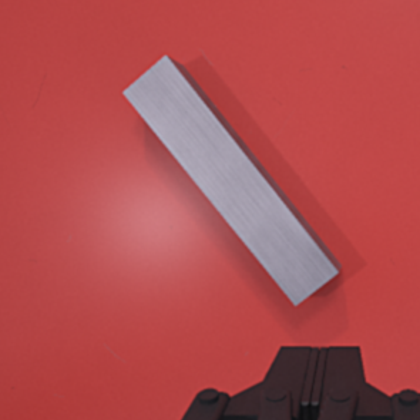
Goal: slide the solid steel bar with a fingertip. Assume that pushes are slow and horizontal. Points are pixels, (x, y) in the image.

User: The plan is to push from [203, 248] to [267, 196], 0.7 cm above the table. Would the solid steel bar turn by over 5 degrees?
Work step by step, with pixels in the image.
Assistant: In the image, it goes mostly right.
The center of mass is at [238, 184].
The push's line passes below the center of mass.
Pushing right, below the center of mass, turns it counterclockwise.
Answer: Yes
